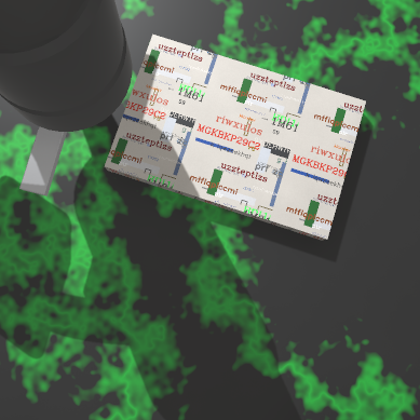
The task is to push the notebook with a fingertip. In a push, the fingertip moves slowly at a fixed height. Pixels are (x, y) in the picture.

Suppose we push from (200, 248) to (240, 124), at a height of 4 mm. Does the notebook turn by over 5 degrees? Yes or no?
No
